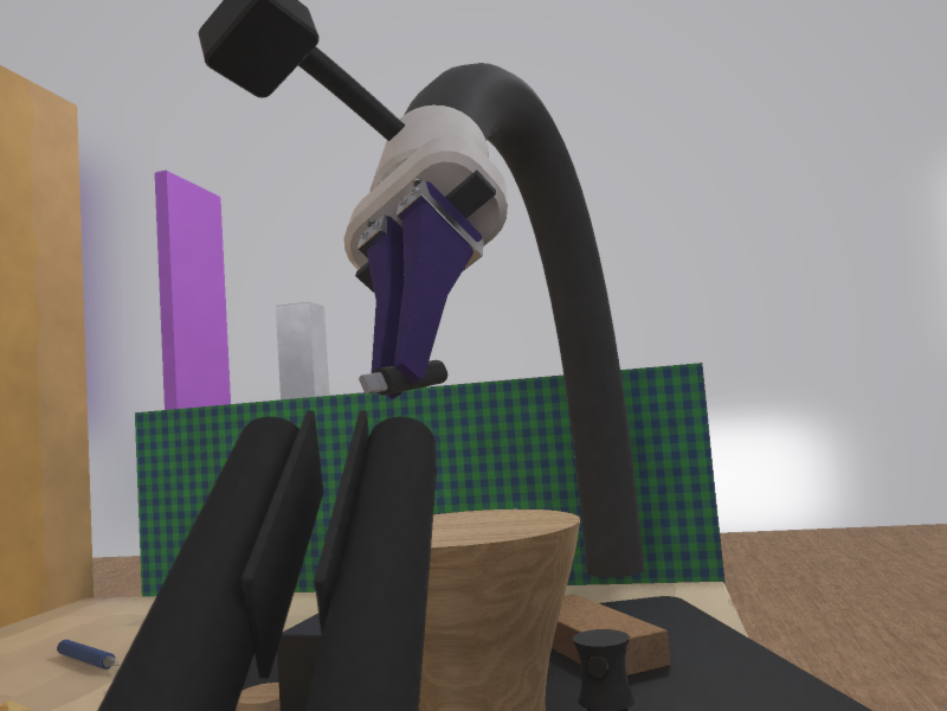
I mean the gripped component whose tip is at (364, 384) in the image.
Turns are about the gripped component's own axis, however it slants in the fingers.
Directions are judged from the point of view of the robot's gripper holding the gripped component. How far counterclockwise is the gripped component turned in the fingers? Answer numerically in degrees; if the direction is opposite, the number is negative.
+6

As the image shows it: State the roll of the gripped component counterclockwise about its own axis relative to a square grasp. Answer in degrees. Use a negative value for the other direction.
-6
